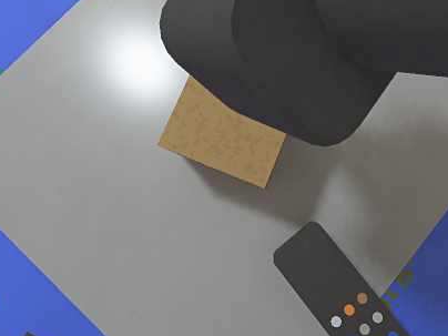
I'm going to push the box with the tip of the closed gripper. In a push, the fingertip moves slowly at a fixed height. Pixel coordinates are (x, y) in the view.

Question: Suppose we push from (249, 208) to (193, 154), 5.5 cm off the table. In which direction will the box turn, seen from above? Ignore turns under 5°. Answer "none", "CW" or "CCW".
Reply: CW
